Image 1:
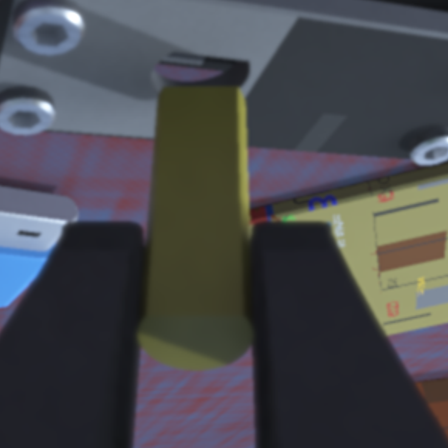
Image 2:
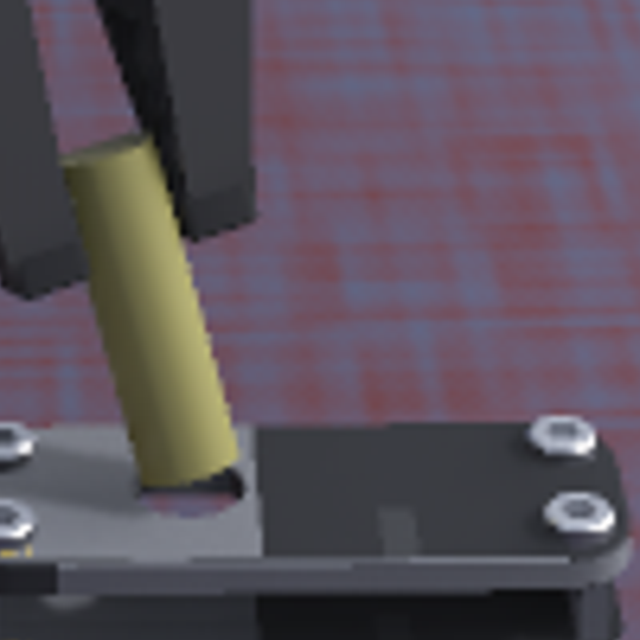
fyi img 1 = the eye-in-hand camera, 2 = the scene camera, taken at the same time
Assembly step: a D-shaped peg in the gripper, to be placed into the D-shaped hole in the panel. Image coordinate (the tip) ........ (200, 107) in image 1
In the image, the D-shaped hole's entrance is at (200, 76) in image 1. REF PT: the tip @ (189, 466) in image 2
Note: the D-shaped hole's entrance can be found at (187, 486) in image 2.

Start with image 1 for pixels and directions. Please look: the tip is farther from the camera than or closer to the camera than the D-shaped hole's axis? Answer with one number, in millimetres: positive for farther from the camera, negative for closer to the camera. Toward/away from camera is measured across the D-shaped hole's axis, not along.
1.4

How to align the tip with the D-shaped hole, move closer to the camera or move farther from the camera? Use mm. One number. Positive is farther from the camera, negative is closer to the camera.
-1.4

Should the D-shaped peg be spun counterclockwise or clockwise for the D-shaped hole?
Clockwise

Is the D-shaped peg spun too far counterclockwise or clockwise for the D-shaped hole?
Counterclockwise

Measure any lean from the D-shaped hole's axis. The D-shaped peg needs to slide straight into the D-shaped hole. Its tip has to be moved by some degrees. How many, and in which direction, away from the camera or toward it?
20 degrees, toward the camera.

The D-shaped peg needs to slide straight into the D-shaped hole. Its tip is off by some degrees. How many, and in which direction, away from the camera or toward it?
20 degrees, away from the camera.
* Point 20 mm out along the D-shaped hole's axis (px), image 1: (228, 233)
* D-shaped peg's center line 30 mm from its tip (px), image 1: (196, 311)
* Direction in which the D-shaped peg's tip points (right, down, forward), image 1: [0.00, -0.74, 0.67]
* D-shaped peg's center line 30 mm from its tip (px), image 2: (109, 176)
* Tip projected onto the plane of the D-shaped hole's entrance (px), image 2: (189, 494)
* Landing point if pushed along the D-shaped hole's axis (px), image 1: (196, 84)

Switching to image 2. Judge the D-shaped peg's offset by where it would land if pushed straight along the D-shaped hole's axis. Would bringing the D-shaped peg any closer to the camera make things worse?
Yes

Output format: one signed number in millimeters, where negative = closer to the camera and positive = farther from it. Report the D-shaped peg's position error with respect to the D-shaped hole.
-1.5
